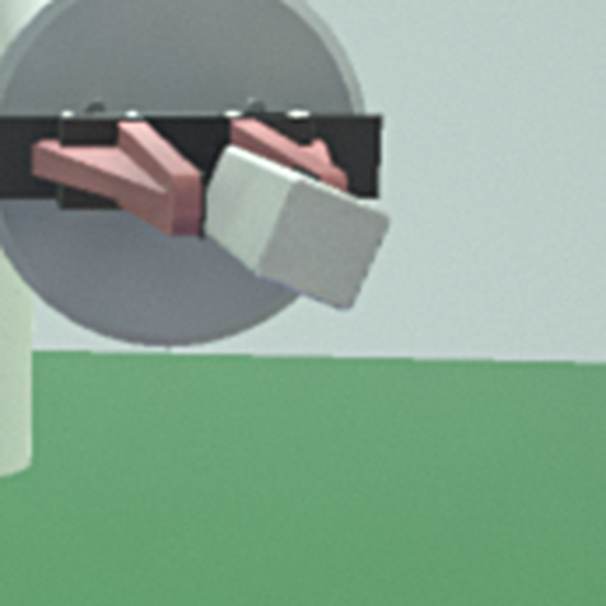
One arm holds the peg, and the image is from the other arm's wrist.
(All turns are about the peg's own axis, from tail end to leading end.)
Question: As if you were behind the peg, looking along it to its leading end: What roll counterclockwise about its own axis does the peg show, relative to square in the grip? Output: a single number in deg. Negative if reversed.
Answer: 22.0
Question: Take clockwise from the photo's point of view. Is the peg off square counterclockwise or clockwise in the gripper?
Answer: Clockwise
